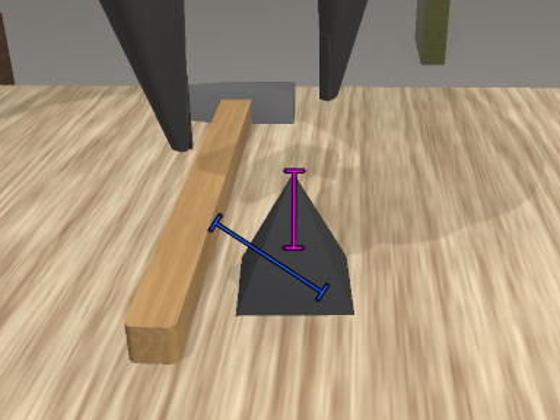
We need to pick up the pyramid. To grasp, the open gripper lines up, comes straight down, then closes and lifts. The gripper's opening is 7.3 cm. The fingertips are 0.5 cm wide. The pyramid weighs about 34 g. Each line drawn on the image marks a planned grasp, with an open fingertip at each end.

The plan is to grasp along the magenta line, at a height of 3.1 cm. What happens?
It's held firmly, and lifts cleanly.
